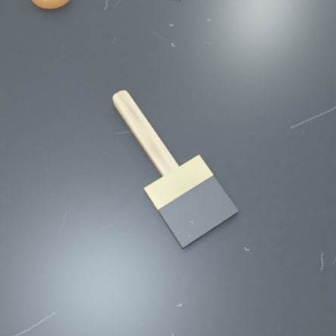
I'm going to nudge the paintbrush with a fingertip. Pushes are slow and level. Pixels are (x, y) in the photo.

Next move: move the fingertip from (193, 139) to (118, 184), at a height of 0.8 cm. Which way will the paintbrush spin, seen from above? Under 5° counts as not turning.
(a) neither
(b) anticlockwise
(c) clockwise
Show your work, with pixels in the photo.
In the photo, it goes mostly left.
The center of mass is at (174, 177).
The push's line passes above the center of mass.
Pushing left, above the center of mass, turns it counterclockwise.
Answer: b
